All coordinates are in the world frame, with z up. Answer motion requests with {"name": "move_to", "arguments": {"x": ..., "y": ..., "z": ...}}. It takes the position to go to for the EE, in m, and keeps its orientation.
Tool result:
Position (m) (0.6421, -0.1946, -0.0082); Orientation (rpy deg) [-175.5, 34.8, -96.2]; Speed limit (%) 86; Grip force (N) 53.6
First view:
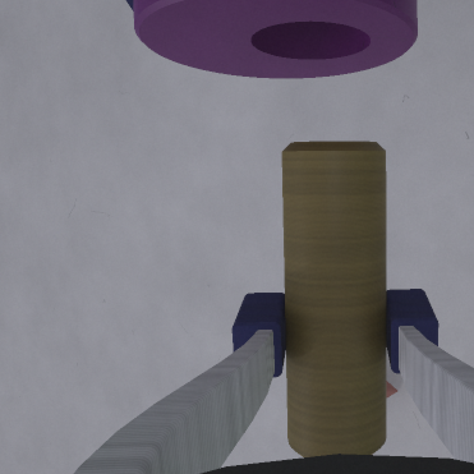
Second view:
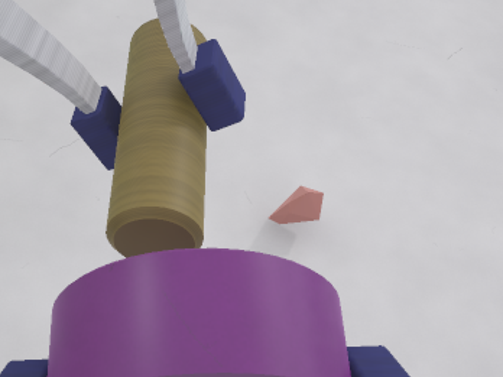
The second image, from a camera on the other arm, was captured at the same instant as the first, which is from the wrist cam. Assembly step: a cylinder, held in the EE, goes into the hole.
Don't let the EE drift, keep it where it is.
{"name": "move_to", "arguments": {"x": 0.6421, "y": -0.1946, "z": -0.0082}}
